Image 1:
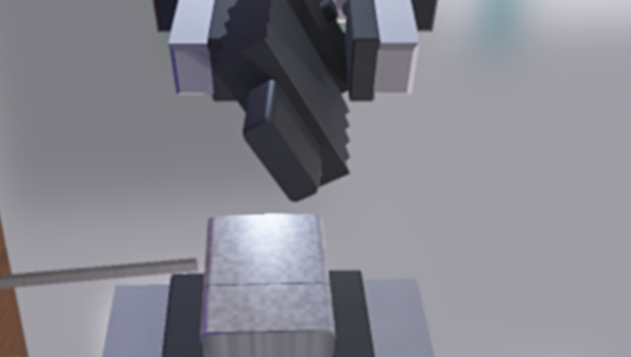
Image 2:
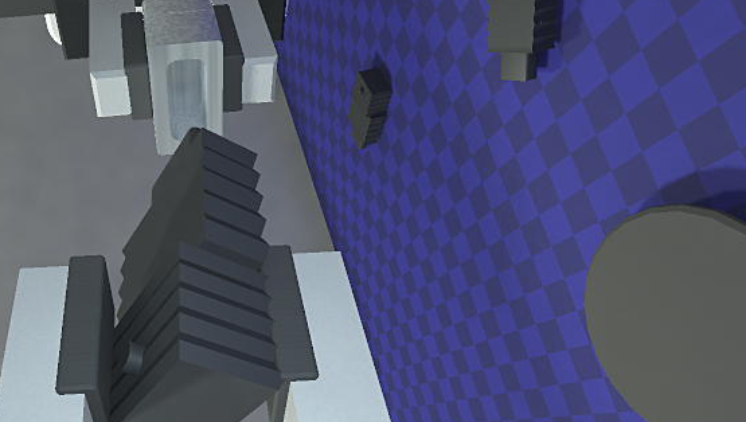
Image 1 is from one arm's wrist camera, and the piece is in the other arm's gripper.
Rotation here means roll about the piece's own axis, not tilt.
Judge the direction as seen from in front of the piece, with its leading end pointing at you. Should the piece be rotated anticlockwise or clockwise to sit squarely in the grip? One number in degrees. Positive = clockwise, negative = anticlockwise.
31

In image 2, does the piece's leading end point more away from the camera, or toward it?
Away

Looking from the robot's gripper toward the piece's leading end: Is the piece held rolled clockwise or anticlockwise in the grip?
Clockwise
